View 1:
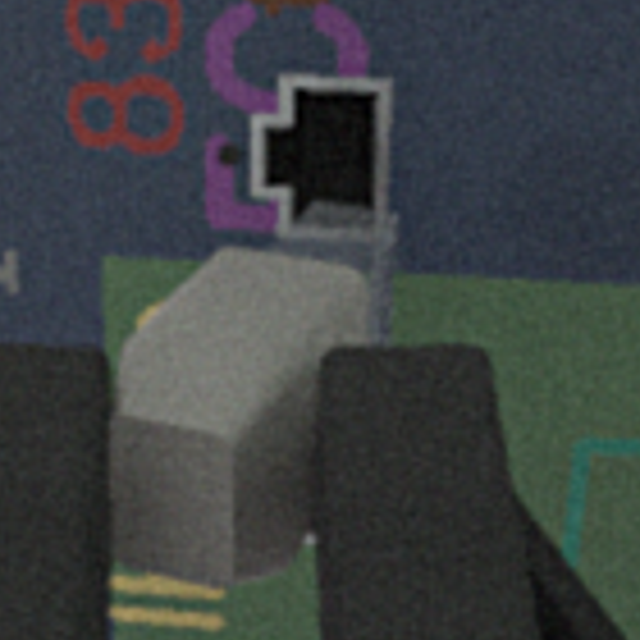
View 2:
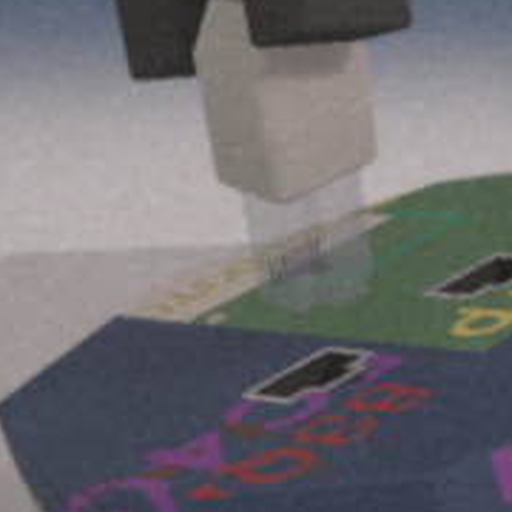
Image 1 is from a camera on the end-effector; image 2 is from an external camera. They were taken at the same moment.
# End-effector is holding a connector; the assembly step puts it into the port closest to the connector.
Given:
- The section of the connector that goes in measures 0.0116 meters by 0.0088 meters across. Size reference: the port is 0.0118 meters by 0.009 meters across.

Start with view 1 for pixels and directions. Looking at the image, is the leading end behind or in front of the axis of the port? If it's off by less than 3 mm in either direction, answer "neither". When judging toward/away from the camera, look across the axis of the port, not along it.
behind
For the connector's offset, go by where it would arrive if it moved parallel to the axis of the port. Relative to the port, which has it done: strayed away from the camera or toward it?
away
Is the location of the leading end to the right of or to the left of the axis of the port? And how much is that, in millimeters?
right, 3.2 mm
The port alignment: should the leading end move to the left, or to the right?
left
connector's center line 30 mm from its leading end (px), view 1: (208, 456)
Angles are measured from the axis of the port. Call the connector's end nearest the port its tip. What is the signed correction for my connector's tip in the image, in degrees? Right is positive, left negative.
-14°
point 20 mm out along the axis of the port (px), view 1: (312, 258)
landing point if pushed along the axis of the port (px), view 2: (337, 349)
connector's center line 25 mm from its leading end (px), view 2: (285, 86)
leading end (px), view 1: (353, 276)
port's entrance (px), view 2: (308, 374)
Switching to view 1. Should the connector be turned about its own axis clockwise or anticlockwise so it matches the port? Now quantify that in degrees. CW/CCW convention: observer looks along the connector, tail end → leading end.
0°
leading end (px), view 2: (317, 288)
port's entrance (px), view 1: (333, 159)
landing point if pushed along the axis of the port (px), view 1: (359, 237)
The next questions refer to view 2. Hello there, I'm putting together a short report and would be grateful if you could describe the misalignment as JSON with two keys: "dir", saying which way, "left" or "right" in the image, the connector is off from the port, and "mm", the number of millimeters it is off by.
{"dir": "right", "mm": 4.1}
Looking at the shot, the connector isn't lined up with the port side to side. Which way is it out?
Right
